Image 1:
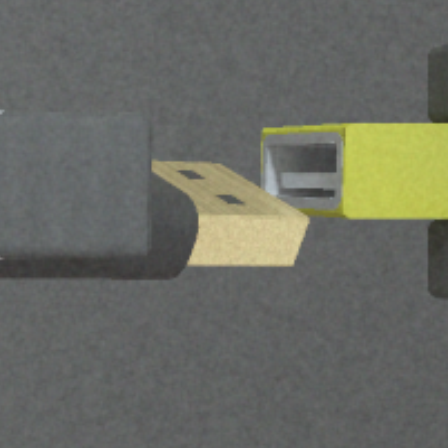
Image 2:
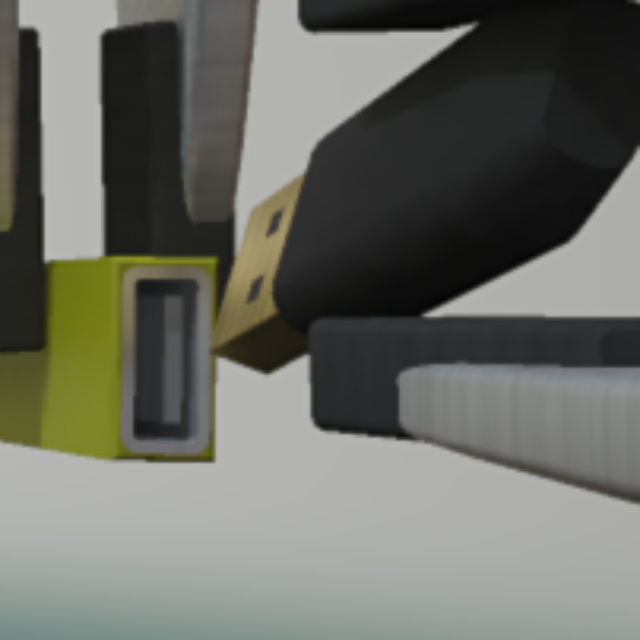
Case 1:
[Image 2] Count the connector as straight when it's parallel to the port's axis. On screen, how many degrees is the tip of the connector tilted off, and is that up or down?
16°, down
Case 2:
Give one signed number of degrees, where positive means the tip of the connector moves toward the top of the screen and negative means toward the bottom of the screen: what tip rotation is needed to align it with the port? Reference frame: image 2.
16
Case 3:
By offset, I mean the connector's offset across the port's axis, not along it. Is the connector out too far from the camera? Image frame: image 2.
Yes
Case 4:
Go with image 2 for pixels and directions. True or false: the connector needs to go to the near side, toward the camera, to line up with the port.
True
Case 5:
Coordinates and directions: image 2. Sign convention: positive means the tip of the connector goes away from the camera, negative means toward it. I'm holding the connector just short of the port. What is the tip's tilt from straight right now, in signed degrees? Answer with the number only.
2
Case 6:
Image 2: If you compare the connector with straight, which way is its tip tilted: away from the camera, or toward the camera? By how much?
Away from the camera, 2 degrees
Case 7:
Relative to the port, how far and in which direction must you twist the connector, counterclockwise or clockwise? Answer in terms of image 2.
Twist it 22° counterclockwise.
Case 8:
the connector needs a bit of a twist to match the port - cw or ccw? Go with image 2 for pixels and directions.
ccw
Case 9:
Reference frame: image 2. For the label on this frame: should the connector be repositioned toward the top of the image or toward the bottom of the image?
Bottom
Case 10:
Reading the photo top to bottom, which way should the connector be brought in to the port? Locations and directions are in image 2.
Toward the bottom
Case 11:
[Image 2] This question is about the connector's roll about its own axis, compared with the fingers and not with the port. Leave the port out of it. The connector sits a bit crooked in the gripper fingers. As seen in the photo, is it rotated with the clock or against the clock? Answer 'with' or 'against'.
with
